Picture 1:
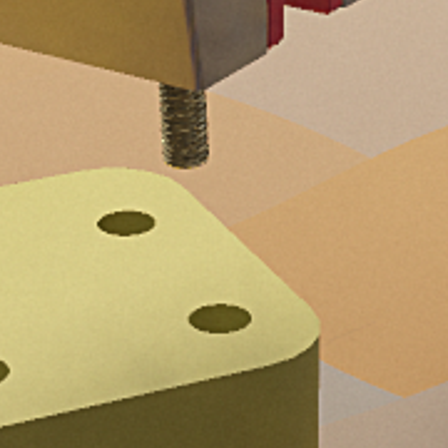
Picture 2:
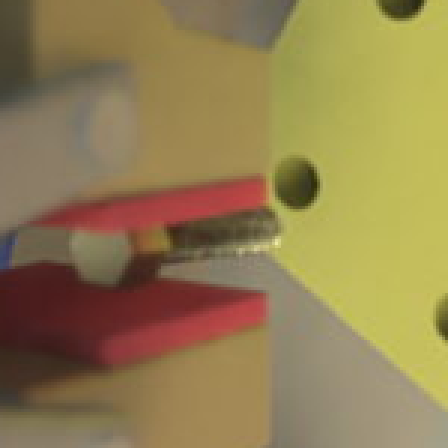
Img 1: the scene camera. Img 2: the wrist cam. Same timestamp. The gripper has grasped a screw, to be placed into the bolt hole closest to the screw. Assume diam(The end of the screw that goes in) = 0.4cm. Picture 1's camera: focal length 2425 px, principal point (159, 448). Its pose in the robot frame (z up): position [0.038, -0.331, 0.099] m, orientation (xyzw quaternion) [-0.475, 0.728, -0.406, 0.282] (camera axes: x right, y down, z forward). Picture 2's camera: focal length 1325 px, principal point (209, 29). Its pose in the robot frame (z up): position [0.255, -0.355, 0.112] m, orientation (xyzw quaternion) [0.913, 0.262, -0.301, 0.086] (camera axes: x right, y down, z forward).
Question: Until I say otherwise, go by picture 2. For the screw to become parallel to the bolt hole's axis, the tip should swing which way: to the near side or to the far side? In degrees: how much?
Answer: 1° to the near side
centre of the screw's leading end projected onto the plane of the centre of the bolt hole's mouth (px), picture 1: (188, 293)
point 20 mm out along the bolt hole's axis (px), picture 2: (167, 205)
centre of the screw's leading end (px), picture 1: (186, 159)
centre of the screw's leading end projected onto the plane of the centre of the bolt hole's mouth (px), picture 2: (338, 212)
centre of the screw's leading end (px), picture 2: (264, 227)
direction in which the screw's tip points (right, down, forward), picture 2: [0.59, 0.06, 0.80]
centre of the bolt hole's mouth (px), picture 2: (295, 183)
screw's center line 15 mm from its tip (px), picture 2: (156, 239)

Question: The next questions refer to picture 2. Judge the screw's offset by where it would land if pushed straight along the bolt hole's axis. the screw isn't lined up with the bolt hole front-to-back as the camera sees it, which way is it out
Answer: forward, toward the camera

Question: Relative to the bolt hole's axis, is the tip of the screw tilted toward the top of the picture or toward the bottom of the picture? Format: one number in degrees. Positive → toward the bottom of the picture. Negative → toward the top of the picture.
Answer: 3

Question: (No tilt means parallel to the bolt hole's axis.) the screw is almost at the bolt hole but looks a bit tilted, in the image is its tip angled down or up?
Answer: its tip is angled down.
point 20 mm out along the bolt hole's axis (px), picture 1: (216, 96)
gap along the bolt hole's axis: 12 mm
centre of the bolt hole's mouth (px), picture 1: (219, 318)
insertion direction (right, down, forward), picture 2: [0.59, 0.00, 0.80]
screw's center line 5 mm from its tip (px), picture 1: (182, 104)
